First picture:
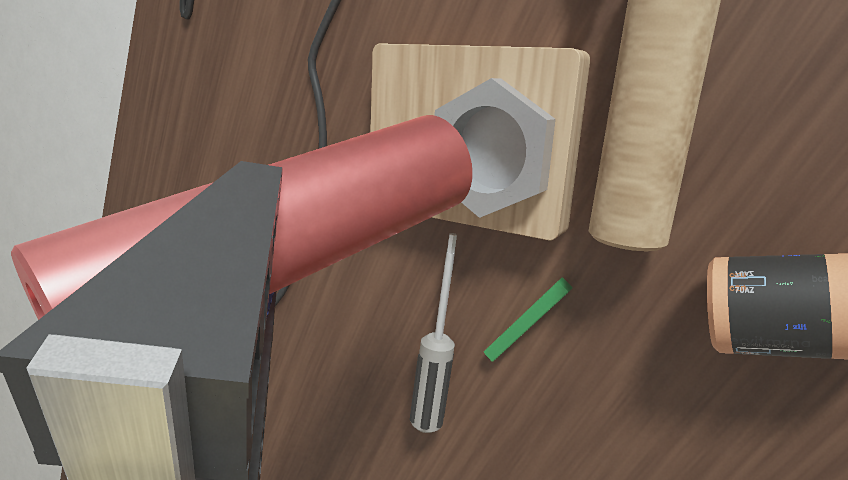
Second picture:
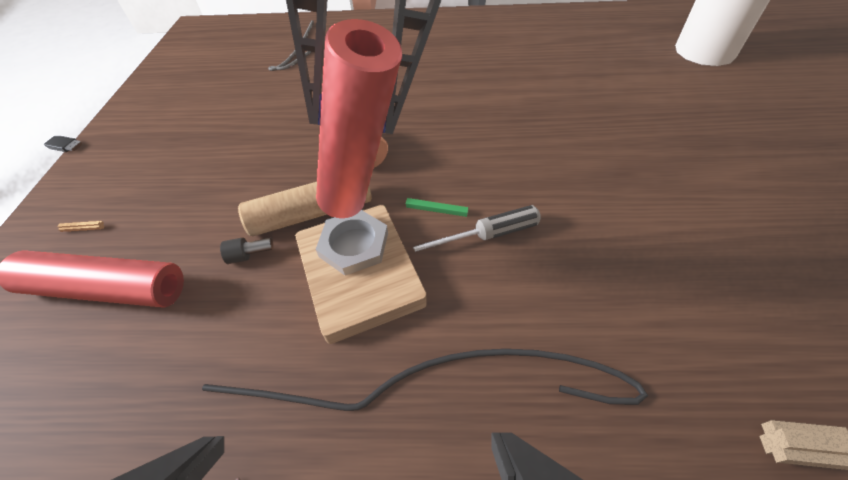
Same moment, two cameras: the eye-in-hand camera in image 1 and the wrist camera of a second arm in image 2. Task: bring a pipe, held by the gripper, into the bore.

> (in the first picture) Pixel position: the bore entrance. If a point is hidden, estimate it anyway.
(485, 150)

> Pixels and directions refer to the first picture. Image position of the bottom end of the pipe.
(436, 162)

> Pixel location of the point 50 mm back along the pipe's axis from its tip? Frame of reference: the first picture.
(327, 205)

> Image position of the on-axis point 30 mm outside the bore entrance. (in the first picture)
(453, 156)

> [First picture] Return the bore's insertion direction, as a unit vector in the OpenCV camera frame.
[0.52, -0.21, 0.83]

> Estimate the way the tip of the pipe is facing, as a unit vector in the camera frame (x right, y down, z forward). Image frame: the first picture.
[0.71, -0.36, 0.60]

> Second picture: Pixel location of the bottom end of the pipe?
(340, 197)

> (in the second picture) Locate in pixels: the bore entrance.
(351, 237)

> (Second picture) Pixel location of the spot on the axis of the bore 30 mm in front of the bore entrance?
(345, 213)

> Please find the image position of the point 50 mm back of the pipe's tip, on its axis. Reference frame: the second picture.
(347, 154)

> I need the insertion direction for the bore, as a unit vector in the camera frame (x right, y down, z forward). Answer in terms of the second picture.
[0.04, 0.62, 0.78]

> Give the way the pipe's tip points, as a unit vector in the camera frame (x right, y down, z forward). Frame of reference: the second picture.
[-0.25, 0.47, 0.84]

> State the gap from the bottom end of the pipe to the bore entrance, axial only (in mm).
46.1 mm

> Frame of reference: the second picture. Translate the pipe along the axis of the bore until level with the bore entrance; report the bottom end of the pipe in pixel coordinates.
(351, 235)

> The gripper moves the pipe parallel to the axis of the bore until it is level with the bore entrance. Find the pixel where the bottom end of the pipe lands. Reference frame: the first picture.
(488, 151)

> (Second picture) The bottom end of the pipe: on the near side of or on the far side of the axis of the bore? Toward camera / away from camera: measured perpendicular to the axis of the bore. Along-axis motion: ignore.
Far side

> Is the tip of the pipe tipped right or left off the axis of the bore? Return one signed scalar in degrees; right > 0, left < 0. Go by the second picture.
-13.1

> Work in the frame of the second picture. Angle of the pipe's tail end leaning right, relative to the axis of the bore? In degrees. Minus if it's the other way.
13.1

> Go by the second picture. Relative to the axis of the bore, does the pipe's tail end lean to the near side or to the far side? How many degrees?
Near side, 14.2°

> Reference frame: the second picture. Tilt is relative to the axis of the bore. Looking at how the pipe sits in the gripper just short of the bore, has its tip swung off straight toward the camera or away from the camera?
Its tip has swung 14.2° away from the camera.

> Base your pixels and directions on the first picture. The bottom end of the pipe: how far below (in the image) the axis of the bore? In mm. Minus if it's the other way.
0.8

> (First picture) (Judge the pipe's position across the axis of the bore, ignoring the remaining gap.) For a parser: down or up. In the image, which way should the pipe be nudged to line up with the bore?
up
